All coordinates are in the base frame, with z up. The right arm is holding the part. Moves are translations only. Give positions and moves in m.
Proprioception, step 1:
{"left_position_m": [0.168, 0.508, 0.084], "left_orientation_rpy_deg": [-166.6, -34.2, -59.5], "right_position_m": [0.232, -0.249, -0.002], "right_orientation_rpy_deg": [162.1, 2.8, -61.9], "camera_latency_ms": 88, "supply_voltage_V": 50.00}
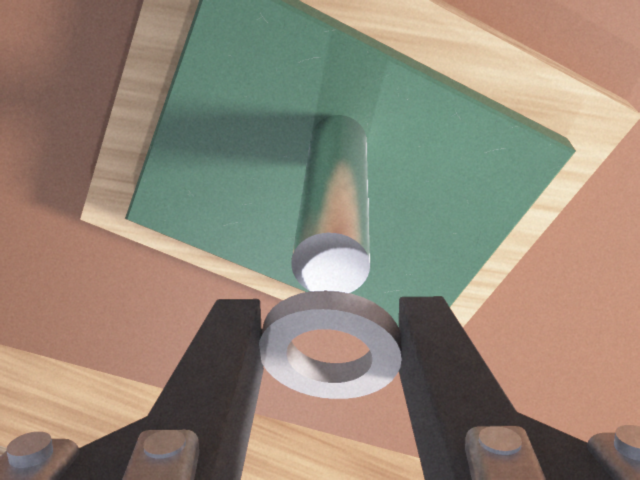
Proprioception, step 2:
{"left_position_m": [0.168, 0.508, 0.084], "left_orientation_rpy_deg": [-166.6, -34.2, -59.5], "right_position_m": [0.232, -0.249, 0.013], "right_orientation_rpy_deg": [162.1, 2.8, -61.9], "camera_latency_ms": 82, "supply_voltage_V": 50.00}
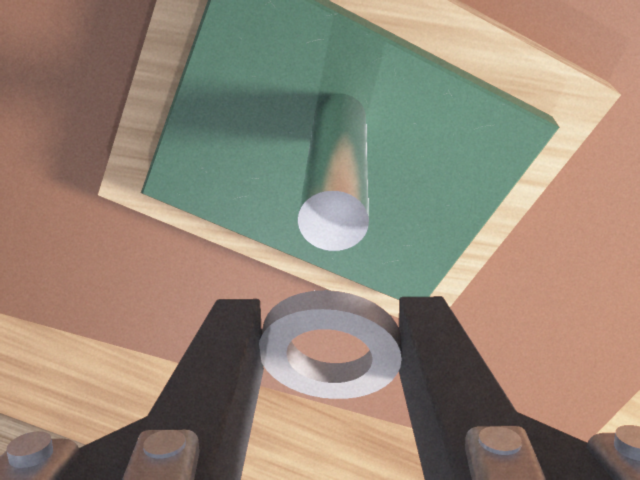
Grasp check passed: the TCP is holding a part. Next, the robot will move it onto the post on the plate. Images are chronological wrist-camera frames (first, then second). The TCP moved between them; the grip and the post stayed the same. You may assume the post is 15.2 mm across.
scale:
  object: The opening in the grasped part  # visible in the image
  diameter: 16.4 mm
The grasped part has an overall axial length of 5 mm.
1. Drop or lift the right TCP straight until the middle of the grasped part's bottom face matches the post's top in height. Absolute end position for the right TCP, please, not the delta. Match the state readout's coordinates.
[0.232, -0.249, -0.009]

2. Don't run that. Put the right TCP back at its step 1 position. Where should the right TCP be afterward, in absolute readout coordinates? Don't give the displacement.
[0.232, -0.249, -0.002]
